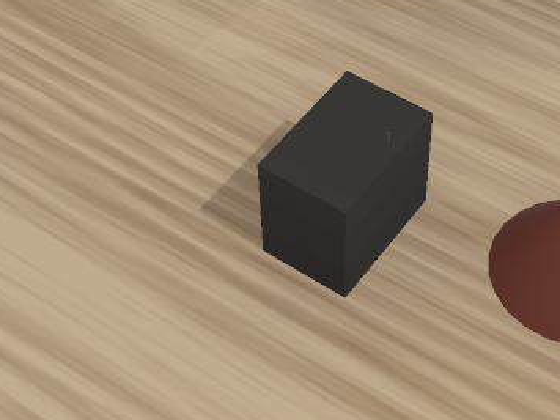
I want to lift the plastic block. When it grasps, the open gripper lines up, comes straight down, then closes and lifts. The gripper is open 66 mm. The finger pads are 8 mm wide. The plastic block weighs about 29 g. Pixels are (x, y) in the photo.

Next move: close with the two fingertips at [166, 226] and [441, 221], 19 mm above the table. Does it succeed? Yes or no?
No
